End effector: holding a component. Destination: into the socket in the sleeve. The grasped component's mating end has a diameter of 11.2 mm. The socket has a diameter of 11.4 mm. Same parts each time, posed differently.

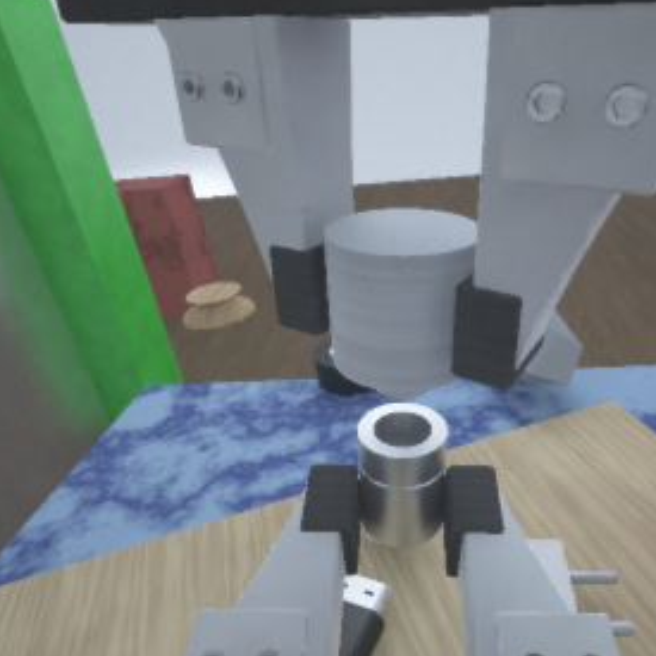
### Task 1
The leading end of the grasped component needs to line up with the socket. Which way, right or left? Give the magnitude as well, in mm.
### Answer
0 mm
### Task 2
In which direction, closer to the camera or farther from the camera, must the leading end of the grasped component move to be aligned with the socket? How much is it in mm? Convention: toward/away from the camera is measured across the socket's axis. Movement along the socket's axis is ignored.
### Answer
0 mm
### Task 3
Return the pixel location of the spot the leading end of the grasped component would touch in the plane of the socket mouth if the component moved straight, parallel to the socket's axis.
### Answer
(402, 428)
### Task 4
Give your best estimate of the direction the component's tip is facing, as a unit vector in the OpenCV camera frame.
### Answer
[0.00, 0.86, 0.52]

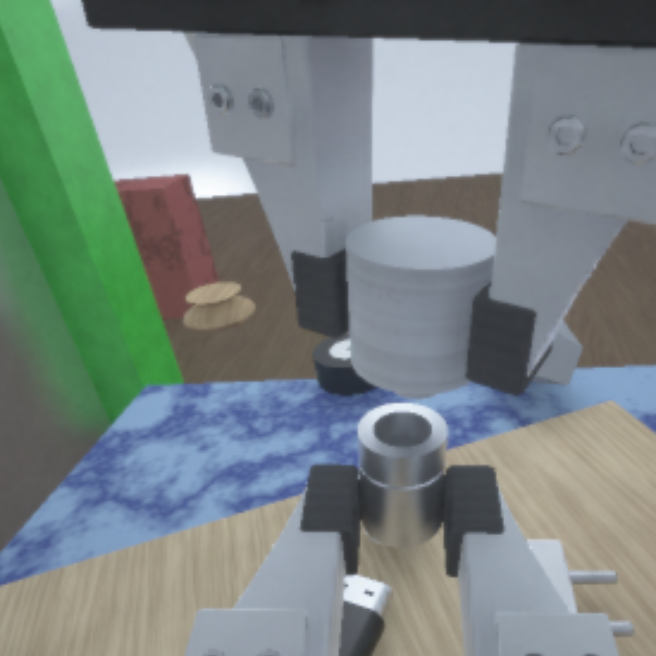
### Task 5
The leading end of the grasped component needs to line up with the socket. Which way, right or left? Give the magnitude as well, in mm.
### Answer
3 mm left
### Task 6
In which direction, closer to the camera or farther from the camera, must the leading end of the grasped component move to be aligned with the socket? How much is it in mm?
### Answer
4 mm closer
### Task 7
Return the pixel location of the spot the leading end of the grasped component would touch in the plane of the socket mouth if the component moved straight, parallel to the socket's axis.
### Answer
(415, 416)
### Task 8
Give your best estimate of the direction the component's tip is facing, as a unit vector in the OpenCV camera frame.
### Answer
[-0.01, 0.84, 0.55]

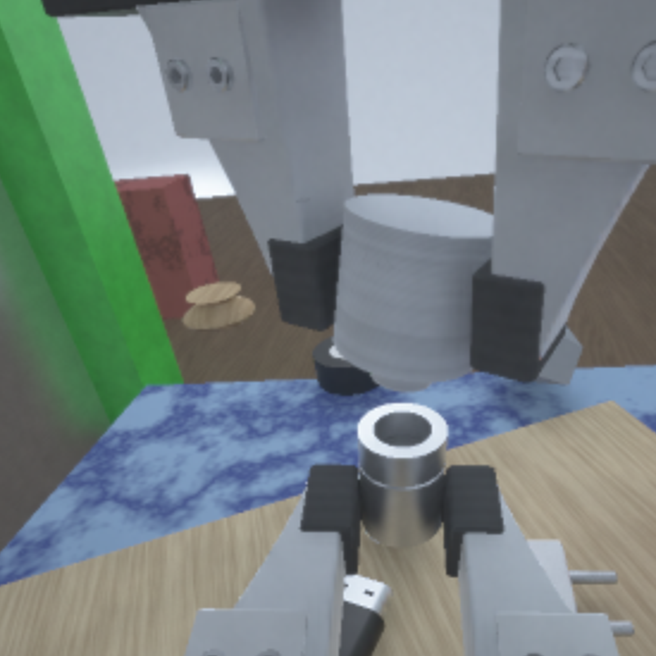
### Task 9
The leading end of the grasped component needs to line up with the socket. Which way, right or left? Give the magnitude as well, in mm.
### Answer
0 mm
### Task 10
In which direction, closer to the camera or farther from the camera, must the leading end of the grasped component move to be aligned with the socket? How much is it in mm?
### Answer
3 mm farther
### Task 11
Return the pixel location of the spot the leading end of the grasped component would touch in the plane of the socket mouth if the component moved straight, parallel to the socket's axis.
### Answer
(401, 438)
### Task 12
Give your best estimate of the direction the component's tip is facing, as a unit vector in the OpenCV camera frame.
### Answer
[-0.13, 0.87, 0.47]

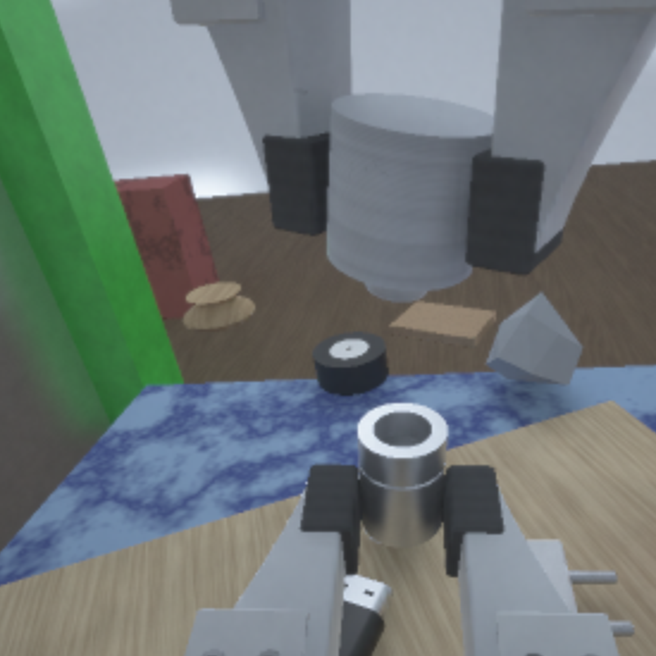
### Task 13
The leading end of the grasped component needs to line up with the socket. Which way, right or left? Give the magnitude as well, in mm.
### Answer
1 mm right
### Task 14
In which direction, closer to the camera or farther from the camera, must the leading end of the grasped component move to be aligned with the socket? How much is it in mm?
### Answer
5 mm closer
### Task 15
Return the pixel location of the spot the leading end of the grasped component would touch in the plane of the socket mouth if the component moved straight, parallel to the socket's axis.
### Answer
(396, 412)
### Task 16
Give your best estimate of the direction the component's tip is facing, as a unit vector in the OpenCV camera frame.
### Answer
[-0.11, 0.79, 0.60]

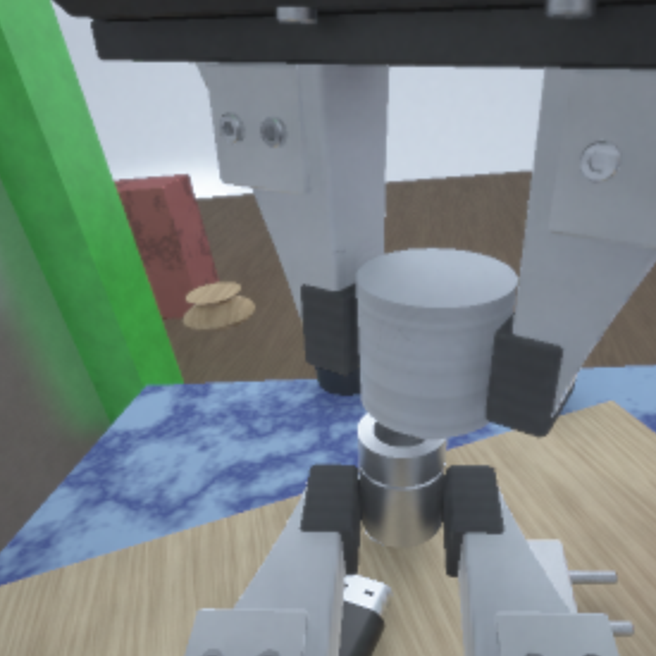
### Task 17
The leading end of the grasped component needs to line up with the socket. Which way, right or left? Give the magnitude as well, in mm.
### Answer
5 mm left
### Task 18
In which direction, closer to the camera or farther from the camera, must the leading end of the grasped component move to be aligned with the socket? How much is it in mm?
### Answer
4 mm farther
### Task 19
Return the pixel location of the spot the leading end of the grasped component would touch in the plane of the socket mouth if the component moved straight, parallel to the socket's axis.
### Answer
(429, 442)
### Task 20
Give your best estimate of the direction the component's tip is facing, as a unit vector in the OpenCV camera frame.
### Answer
[0.00, 0.86, 0.52]

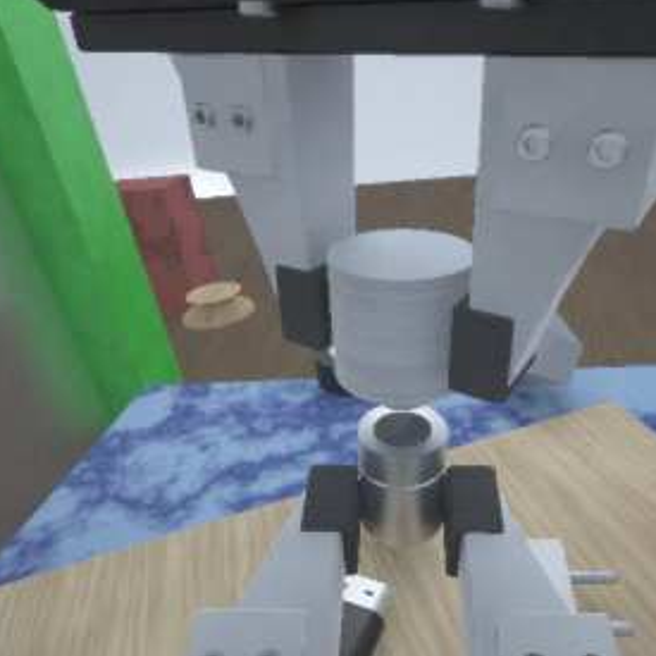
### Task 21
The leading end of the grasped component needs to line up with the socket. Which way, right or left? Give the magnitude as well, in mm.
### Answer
0 mm
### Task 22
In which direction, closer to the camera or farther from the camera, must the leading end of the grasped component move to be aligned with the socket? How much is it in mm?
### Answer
3 mm closer
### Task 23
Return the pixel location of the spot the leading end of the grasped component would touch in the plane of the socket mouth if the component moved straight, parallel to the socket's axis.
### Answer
(402, 420)
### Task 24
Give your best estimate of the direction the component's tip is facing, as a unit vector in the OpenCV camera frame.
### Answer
[0.01, 0.85, 0.52]

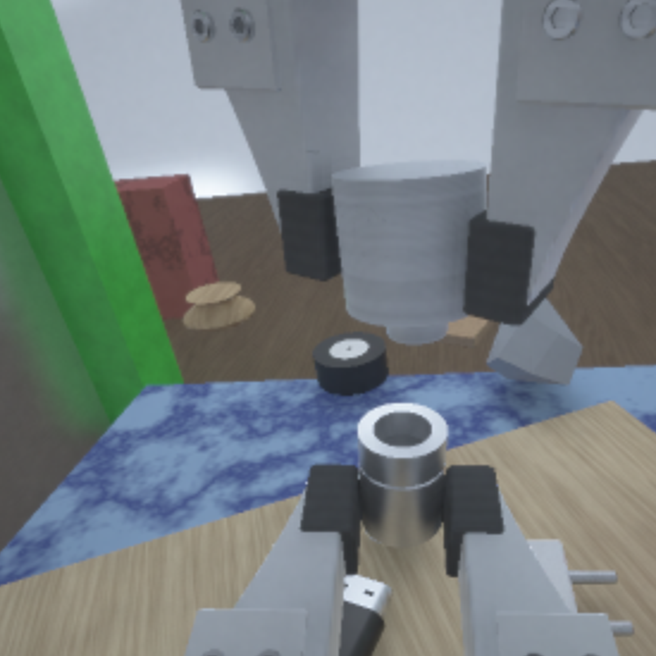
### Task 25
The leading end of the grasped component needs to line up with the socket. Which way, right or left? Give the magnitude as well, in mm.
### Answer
3 mm left
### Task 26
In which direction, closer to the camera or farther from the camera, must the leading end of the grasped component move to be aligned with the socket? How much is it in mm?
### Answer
5 mm closer
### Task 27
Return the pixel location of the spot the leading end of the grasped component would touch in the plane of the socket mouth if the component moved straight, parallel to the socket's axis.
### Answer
(415, 414)
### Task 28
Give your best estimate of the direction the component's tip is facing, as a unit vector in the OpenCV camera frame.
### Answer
[0.07, 0.89, 0.44]
